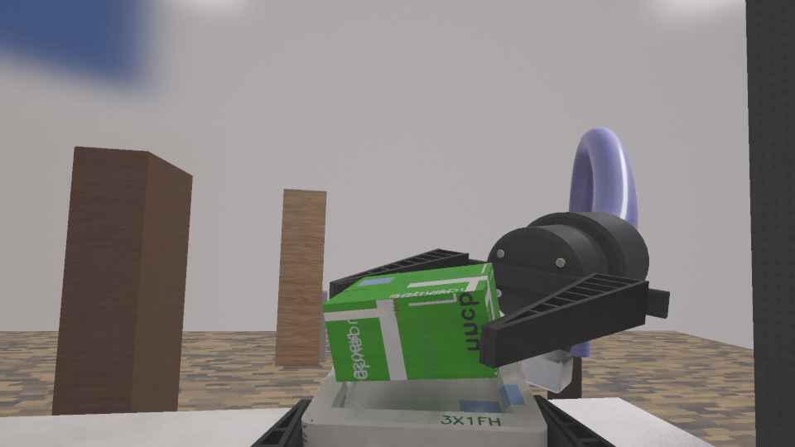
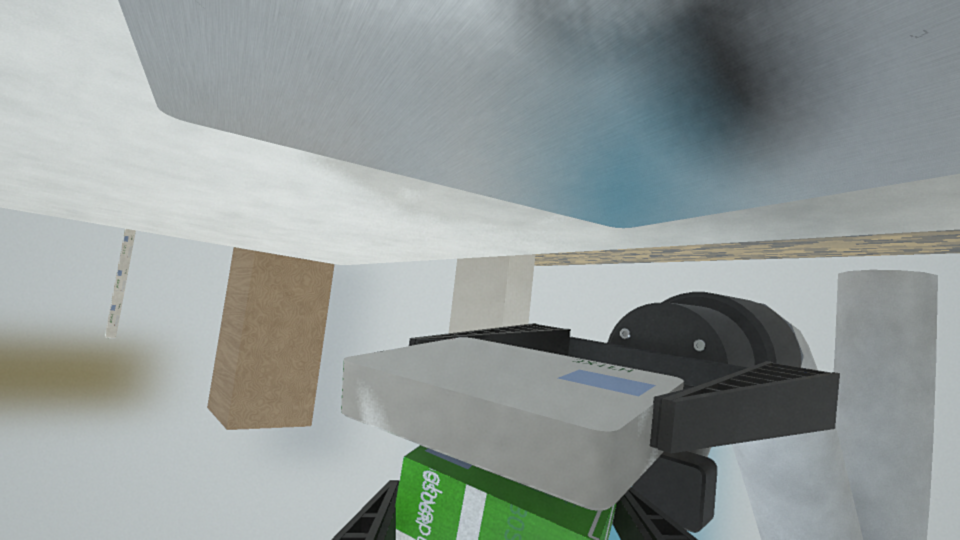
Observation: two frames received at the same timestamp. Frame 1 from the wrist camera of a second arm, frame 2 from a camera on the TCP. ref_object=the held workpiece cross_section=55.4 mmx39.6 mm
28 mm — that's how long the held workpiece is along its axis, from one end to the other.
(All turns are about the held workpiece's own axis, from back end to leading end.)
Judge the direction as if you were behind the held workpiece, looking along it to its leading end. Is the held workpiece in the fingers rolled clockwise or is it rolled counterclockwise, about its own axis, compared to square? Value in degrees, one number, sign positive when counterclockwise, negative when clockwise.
25.4

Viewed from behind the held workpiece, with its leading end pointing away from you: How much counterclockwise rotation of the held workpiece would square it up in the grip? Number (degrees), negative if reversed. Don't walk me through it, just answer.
-25.4

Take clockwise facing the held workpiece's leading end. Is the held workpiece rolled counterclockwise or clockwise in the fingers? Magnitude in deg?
25.4° clockwise
